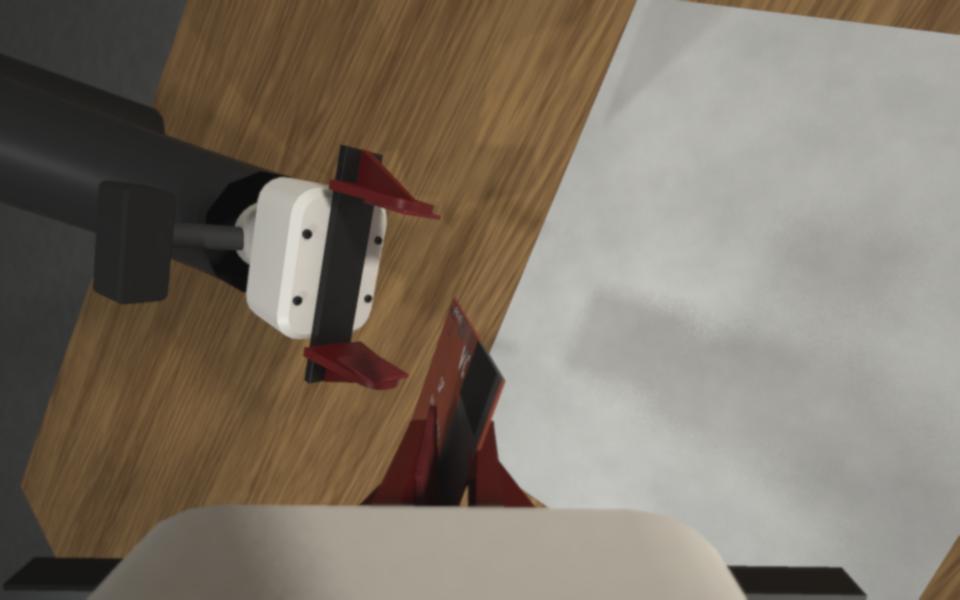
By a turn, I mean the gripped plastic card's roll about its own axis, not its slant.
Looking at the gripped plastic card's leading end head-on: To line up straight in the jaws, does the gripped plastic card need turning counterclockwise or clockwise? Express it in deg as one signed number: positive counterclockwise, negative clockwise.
-19.1
